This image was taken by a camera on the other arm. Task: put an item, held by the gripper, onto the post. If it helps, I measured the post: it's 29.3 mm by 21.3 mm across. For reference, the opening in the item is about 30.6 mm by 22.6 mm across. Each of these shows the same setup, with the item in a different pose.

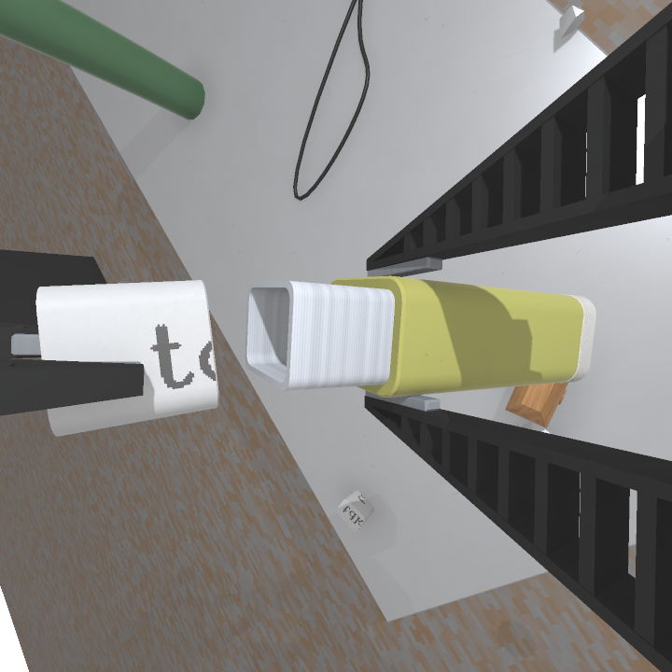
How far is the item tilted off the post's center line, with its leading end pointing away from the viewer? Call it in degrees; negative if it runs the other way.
-4.3

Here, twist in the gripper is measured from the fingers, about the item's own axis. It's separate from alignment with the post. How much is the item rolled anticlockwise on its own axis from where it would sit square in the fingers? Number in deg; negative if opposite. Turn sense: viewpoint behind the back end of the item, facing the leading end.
11.4

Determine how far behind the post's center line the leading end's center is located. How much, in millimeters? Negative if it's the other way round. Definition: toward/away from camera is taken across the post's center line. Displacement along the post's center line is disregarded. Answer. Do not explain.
8

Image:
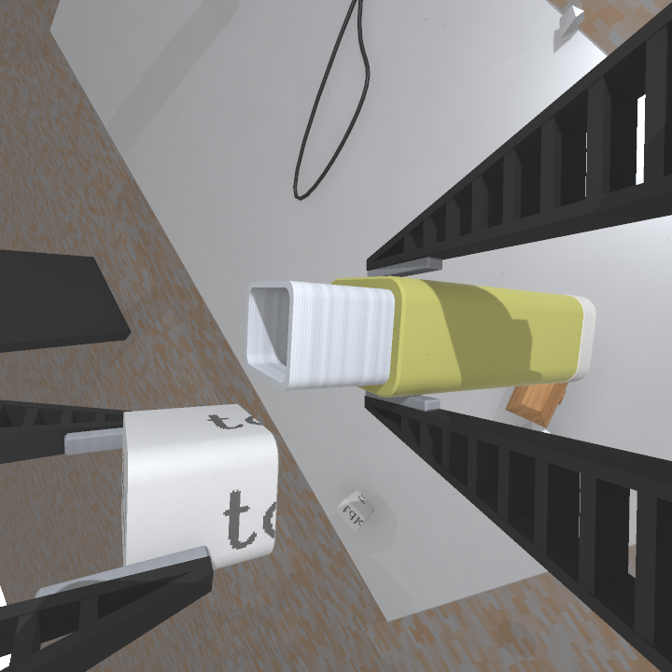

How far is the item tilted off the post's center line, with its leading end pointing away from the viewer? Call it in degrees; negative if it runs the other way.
0.5

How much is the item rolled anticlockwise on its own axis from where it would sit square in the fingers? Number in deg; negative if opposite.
17.4

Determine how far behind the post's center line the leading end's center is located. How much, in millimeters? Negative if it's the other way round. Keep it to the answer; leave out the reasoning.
11

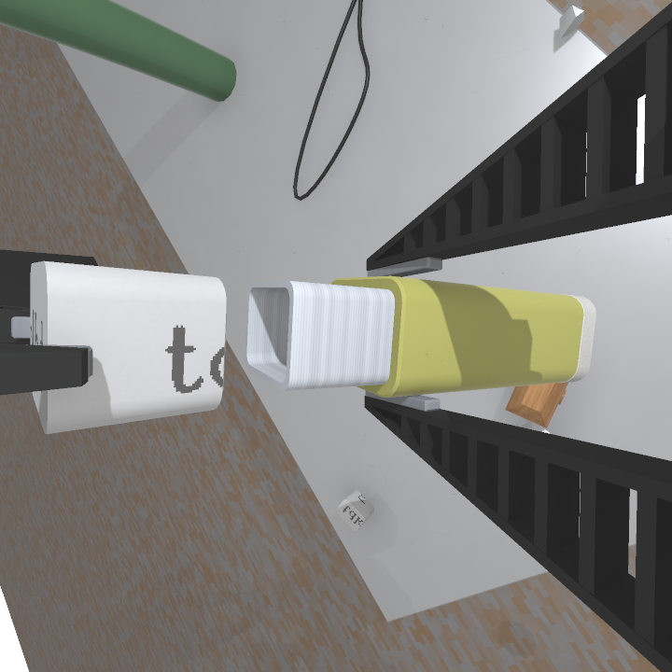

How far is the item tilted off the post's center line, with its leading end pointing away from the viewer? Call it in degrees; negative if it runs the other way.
11.8

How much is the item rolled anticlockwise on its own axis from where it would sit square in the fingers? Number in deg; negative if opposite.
0.1

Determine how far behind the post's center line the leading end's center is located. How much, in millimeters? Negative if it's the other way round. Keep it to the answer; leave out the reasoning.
5

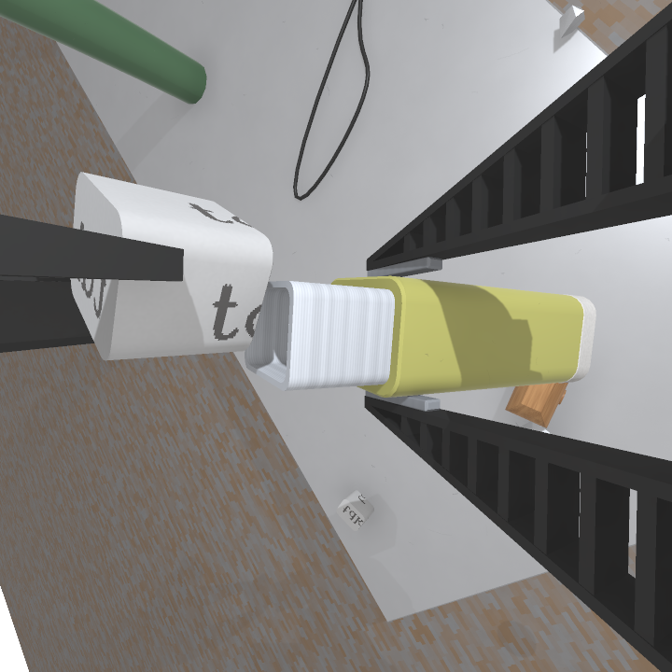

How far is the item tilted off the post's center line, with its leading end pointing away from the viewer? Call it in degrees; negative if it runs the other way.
14.4

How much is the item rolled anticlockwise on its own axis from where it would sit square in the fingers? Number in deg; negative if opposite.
-23.5

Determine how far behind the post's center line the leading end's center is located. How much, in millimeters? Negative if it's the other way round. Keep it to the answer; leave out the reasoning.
6

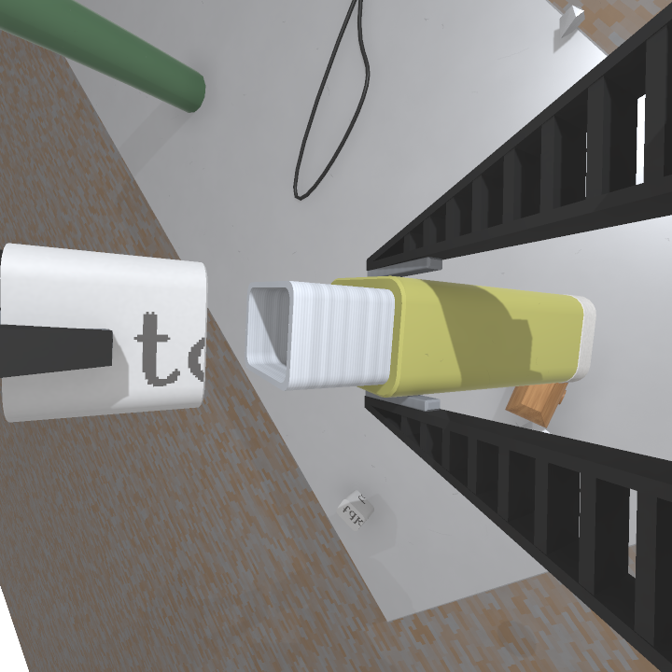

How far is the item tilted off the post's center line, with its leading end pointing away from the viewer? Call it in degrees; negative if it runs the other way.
0.0

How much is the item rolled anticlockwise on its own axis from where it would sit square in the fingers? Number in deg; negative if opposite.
0.0

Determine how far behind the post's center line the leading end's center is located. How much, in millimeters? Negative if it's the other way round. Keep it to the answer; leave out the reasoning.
0

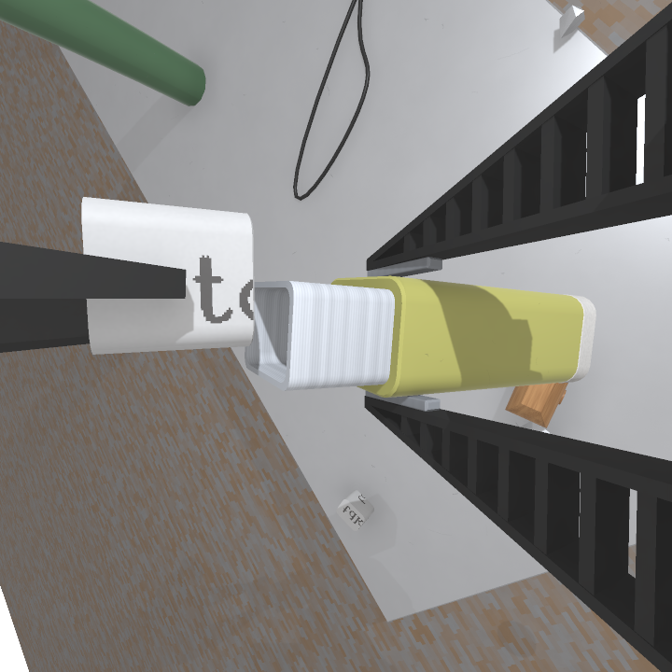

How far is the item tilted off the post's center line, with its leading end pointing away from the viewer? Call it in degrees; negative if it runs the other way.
-3.1

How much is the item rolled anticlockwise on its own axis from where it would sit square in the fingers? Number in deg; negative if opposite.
0.1

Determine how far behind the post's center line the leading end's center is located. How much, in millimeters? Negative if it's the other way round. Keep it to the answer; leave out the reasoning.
3
